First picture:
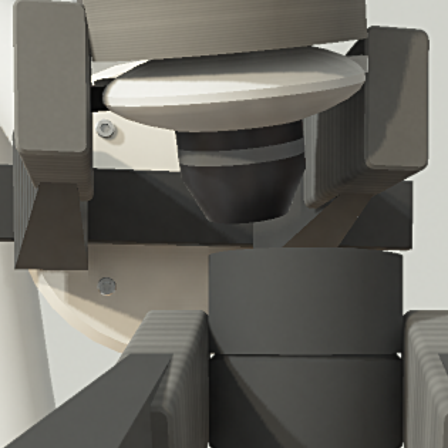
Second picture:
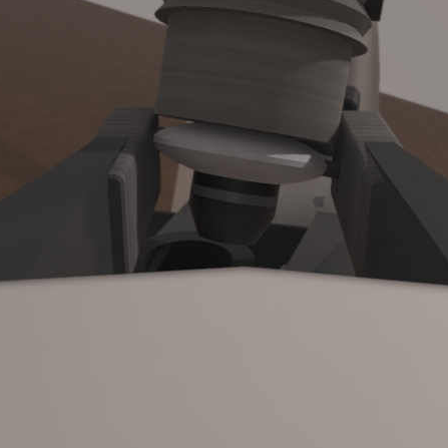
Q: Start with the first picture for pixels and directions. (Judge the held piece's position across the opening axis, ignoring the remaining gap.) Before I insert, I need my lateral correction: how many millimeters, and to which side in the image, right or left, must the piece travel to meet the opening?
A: 9 mm, right
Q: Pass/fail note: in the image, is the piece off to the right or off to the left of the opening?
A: Off to the left
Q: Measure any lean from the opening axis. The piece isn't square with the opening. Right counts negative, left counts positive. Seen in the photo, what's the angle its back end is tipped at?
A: 5.2°
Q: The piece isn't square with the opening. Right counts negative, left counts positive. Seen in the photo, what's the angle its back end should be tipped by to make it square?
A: -5.2°
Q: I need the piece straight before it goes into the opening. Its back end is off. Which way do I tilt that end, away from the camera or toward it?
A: Away from the camera.
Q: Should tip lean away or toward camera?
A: toward
